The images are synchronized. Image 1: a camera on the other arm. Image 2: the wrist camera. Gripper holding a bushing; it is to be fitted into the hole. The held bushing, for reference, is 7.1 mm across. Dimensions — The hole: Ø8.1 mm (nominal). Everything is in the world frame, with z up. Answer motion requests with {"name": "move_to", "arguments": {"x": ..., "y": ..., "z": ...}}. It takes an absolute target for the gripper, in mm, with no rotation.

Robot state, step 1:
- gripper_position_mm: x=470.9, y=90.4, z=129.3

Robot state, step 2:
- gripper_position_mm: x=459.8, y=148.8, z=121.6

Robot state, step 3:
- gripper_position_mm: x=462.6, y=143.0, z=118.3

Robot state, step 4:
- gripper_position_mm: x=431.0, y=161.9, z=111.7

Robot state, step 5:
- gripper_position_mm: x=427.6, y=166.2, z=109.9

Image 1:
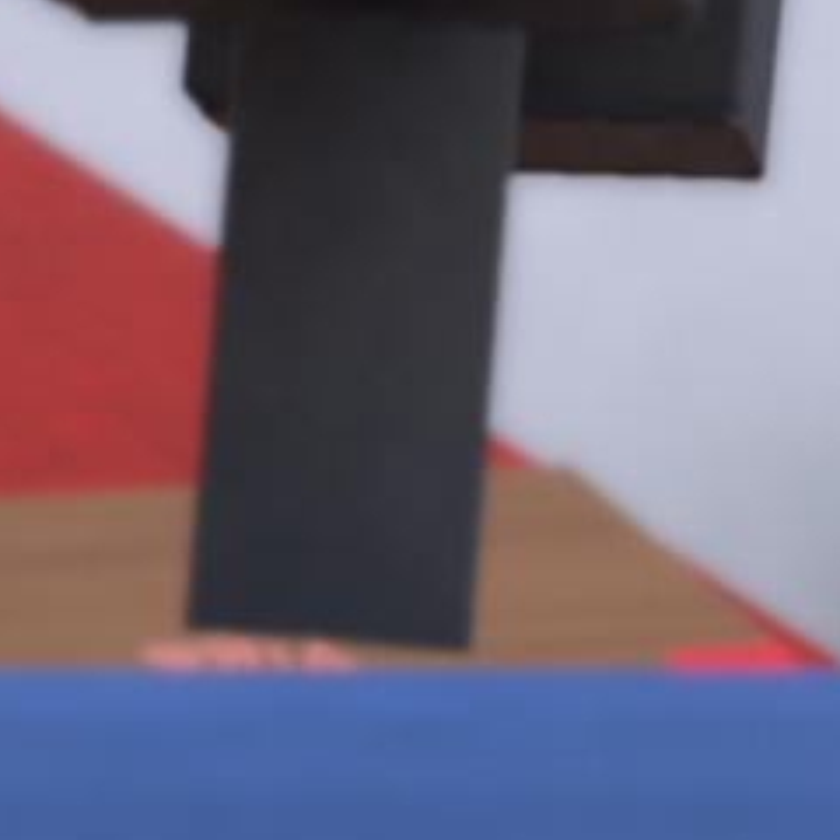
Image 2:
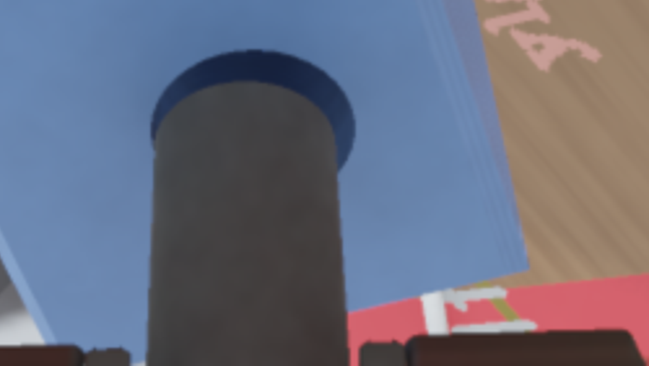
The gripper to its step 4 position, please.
{"name": "move_to", "arguments": {"x": 431.0, "y": 161.9, "z": 111.7}}
